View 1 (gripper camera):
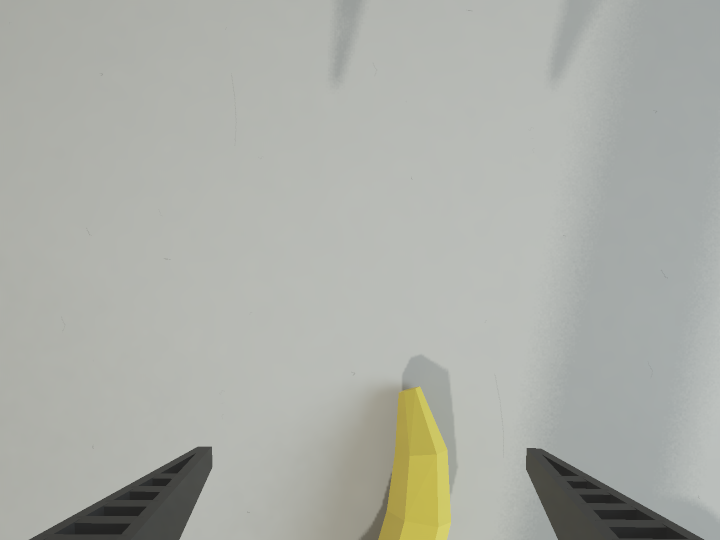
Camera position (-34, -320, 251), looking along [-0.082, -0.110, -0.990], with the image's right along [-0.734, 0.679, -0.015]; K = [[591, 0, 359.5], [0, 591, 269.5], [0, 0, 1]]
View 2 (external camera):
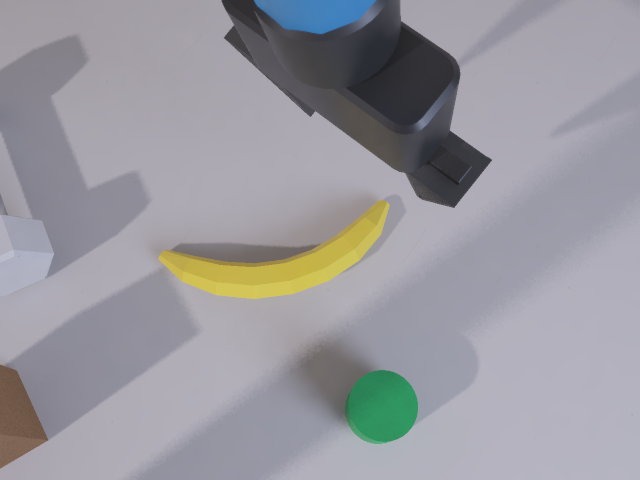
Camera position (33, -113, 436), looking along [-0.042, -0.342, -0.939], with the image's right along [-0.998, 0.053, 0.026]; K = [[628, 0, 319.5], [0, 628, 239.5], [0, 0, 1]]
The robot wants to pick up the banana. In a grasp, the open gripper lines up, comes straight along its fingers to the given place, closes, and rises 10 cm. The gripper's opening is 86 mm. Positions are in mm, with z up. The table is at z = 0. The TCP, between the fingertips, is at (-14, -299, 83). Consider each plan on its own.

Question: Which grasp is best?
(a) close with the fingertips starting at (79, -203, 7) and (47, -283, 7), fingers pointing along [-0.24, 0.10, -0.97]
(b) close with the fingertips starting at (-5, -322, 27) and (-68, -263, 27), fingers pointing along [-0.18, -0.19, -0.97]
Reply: (a)
